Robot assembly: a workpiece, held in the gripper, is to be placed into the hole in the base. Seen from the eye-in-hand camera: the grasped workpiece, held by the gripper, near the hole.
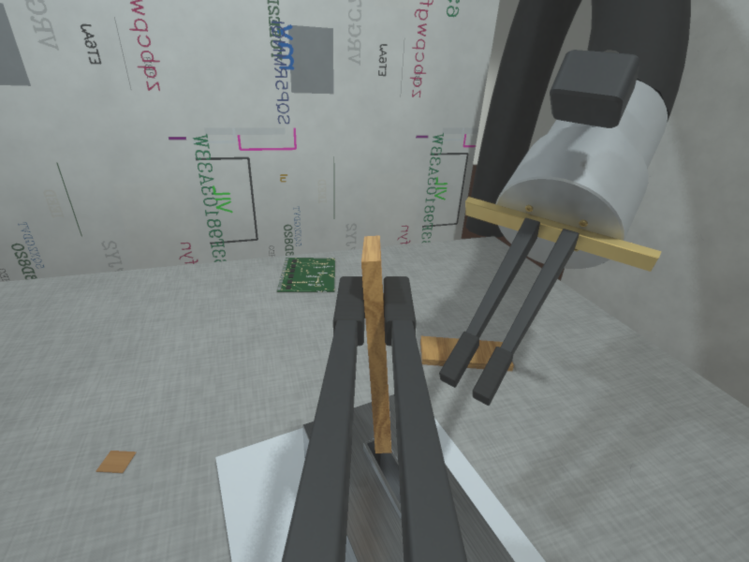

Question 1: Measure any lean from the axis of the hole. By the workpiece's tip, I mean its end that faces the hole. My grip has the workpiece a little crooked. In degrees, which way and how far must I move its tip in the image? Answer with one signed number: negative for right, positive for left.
7°
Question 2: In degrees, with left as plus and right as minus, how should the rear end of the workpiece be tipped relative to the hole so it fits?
-7°
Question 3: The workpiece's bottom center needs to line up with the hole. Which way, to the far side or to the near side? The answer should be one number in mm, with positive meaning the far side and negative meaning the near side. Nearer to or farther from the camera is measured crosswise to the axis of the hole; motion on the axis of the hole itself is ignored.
-2.6
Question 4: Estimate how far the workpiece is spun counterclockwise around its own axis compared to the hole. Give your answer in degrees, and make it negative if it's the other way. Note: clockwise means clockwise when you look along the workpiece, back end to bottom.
-26
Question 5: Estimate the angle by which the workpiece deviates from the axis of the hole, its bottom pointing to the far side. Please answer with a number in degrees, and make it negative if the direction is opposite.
-8
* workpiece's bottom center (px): [382, 423]
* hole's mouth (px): [391, 470]
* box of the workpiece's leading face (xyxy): [375, 399, 391, 453]
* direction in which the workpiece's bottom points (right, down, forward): [0.06, 0.94, 0.35]
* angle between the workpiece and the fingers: 99 degrees
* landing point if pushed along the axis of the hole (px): [379, 464]
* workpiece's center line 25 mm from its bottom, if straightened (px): [386, 381]
